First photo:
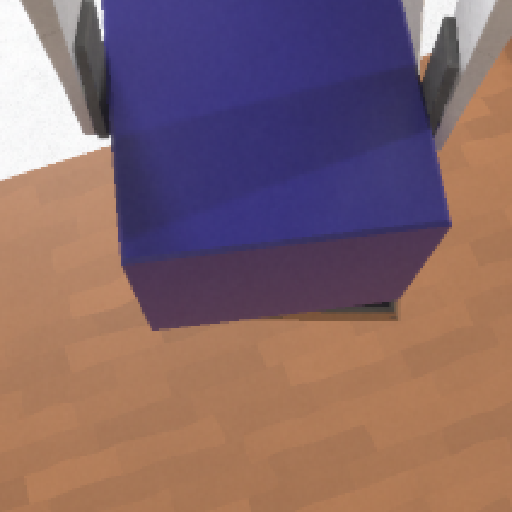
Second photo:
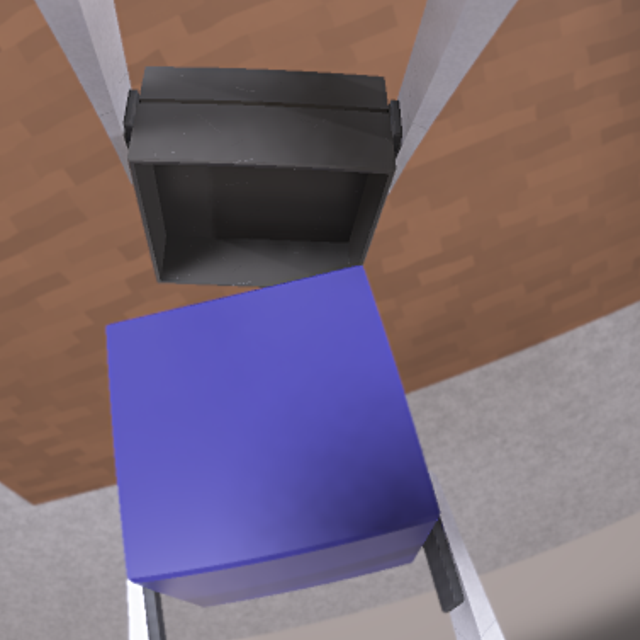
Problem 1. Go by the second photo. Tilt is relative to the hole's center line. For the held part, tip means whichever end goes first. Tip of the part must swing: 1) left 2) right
2
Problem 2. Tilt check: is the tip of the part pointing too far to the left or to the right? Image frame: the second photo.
left
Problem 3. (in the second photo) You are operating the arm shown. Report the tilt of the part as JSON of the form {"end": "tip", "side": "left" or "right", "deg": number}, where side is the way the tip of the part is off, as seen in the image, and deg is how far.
{"end": "tip", "side": "left", "deg": 11.8}
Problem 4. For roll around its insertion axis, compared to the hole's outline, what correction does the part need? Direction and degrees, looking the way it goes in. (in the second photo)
Clockwise 9.7°
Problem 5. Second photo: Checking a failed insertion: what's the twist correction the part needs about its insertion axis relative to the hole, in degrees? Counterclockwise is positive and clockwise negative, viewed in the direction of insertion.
-9.7°
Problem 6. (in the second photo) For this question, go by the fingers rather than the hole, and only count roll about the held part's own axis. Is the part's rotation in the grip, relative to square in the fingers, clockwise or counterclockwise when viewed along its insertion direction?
Counterclockwise
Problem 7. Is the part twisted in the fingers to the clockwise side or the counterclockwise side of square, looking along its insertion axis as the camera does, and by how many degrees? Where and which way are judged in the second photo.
the counterclockwise side, 9.7 degrees
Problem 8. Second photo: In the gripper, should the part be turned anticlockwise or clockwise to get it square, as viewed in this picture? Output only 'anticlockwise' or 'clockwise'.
clockwise
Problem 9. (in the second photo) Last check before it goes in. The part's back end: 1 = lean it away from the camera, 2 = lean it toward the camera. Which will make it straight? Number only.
1
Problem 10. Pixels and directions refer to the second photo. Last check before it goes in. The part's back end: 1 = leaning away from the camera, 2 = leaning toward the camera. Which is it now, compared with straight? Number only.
2
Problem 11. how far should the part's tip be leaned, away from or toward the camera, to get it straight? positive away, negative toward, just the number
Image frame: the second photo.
-8.1°
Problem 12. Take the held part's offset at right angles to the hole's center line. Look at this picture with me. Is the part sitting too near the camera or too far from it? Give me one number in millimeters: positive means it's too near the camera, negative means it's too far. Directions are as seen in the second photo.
-6 mm
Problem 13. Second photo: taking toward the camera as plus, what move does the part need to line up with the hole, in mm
+6 mm
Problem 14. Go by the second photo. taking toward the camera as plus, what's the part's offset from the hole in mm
-6 mm
